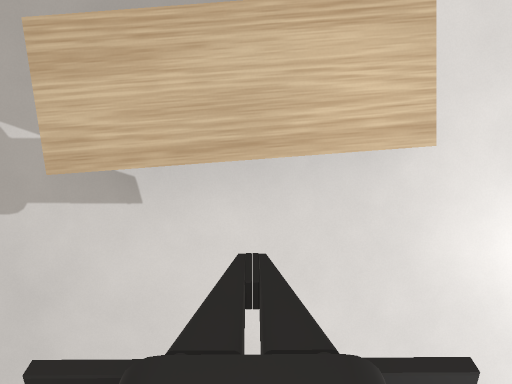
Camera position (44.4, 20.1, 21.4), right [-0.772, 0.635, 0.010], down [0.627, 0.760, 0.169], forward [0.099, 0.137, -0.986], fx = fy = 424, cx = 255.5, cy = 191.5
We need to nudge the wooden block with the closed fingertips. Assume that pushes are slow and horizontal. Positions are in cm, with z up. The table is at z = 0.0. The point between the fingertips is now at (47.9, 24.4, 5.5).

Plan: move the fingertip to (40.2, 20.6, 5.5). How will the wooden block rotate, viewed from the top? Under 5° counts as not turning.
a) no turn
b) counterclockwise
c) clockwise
b
